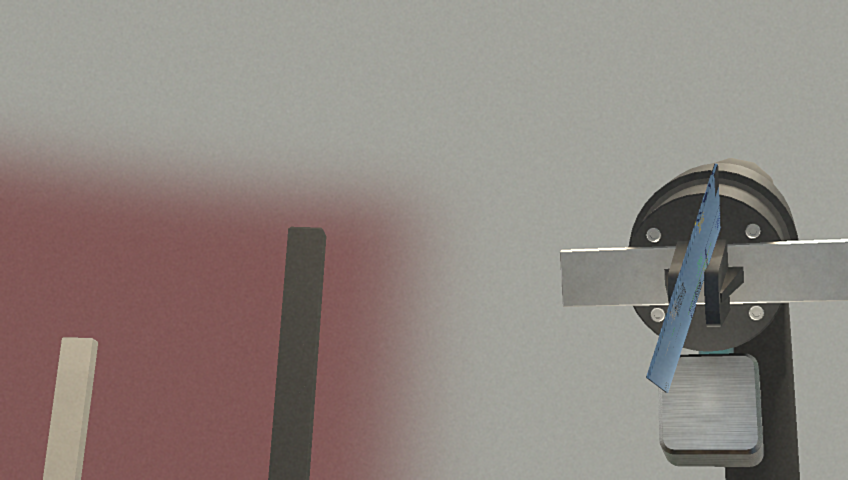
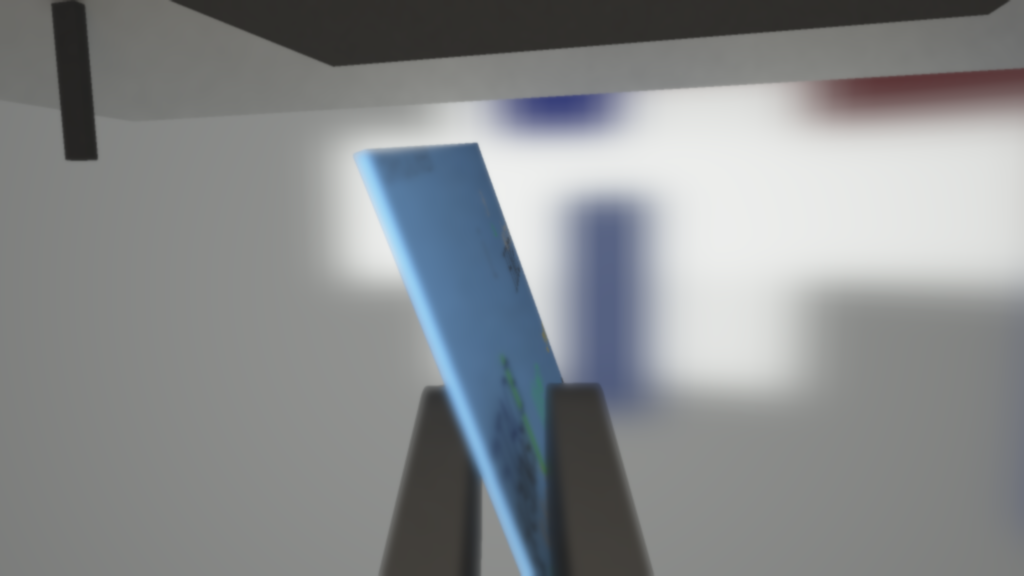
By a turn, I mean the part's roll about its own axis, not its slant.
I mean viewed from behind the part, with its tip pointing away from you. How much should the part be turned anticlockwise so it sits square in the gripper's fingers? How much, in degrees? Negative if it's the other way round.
-19

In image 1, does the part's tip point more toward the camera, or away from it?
toward
